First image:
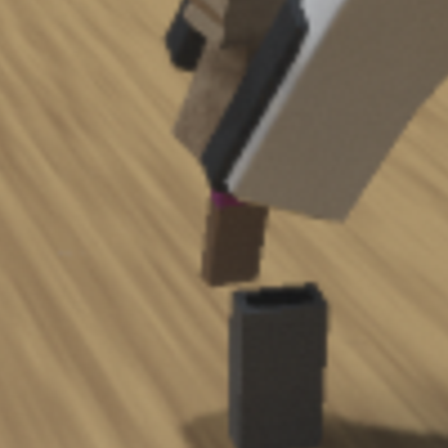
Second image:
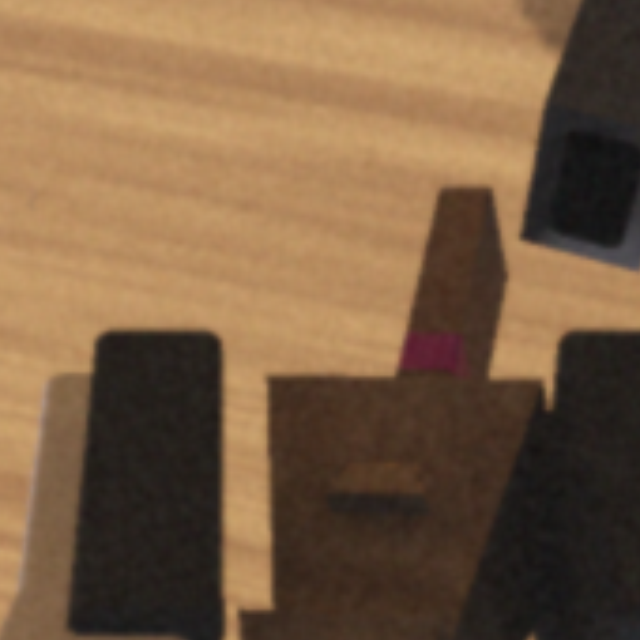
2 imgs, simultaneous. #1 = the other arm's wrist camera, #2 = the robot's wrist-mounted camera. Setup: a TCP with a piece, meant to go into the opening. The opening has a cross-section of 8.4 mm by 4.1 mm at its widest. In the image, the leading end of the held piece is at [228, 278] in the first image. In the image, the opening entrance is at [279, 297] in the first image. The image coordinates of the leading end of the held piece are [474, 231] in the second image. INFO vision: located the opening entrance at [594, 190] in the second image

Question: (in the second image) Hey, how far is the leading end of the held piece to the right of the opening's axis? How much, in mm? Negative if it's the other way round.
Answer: -5.5

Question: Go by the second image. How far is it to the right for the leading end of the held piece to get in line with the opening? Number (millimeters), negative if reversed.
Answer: 5.5

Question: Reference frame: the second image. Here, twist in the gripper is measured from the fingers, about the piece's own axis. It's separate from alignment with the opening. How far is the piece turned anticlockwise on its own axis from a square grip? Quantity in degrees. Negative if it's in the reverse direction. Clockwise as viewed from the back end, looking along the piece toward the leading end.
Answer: 13

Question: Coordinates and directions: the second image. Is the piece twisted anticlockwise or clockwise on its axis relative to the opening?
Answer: Anticlockwise

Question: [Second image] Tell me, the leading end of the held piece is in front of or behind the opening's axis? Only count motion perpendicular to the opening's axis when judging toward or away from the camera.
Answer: Behind

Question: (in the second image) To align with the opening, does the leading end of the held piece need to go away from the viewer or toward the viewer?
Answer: Toward

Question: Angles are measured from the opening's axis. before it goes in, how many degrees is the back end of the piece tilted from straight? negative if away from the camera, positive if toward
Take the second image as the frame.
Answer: +6°

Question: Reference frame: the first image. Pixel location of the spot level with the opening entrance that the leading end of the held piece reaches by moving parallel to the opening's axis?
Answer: [228, 282]

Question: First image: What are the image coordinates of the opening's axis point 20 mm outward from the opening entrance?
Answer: [285, 140]

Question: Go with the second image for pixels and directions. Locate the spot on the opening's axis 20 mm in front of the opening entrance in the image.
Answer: [495, 488]

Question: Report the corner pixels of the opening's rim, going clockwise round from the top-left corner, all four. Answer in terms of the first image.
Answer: [243, 294], [306, 288], [315, 301], [251, 308]

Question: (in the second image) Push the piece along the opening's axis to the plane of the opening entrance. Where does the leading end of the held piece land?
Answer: [477, 224]

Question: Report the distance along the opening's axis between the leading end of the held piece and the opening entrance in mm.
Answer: 0.5 mm

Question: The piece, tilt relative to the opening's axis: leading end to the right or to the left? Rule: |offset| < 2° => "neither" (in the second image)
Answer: Left

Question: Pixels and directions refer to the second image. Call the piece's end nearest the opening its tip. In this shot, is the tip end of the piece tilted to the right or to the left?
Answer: It's tilted to the left.

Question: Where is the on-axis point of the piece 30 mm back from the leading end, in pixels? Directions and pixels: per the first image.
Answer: [260, 46]

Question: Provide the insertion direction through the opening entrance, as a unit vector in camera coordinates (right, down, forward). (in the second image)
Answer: [0.32, -0.81, 0.49]
